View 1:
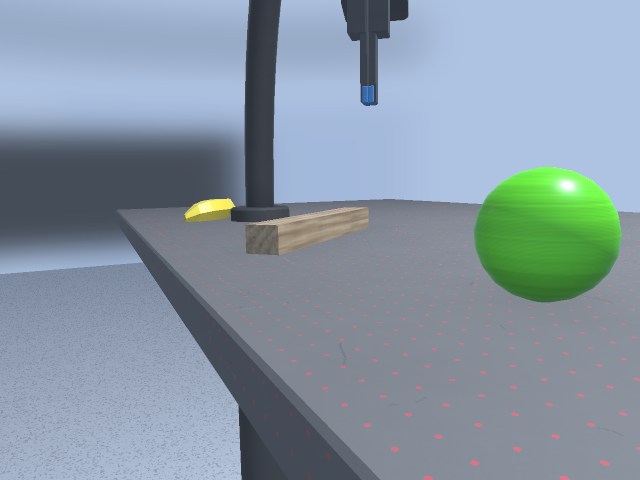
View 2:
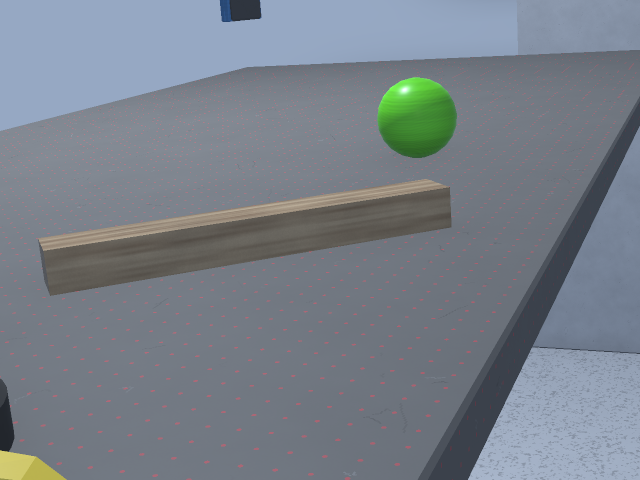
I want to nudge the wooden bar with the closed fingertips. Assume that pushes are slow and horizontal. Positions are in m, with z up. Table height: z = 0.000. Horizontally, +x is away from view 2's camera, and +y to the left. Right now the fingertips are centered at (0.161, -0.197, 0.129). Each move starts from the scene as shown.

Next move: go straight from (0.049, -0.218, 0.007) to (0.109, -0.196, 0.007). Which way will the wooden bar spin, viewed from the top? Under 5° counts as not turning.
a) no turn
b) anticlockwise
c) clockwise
b

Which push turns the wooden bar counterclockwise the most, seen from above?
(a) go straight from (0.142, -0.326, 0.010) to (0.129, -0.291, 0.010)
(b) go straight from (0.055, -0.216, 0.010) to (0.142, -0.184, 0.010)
(b)

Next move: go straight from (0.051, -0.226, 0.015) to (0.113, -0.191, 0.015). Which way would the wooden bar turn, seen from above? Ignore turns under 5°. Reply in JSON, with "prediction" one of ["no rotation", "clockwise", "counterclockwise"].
{"prediction": "counterclockwise"}

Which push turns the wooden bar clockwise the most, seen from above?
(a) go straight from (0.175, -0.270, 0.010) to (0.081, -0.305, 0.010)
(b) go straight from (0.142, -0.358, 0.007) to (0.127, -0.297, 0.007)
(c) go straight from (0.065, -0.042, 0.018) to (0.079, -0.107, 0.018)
(a)

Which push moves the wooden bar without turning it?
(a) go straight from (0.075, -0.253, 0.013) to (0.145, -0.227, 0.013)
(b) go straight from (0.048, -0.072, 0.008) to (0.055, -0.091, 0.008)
(b)

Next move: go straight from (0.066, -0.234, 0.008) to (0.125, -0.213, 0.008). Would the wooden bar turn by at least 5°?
Yes.

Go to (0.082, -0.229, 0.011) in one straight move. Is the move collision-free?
No

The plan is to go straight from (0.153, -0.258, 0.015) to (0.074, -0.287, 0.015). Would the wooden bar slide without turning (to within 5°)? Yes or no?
No

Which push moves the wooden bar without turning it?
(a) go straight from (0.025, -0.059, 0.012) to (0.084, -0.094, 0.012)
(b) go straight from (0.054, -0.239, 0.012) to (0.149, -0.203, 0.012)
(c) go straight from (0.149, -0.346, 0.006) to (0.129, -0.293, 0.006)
(c)

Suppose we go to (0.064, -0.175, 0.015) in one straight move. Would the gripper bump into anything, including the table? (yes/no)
yes
